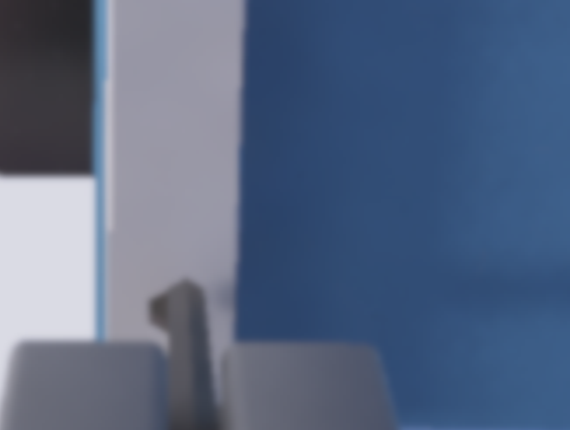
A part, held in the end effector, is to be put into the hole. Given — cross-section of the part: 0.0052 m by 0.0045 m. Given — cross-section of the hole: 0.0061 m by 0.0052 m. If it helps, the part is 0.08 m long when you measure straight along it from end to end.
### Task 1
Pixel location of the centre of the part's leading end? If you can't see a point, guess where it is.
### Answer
(185, 297)
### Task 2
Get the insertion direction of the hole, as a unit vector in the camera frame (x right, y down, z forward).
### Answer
[0.02, -0.28, 0.96]
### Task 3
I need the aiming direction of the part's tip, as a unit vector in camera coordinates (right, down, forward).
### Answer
[0.02, -0.28, 0.96]
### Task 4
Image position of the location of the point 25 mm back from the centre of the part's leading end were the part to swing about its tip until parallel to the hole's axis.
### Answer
(189, 347)
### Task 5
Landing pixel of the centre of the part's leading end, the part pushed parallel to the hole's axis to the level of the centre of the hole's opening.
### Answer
(185, 295)
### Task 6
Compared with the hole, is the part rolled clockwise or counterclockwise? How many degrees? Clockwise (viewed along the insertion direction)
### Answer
0.0°
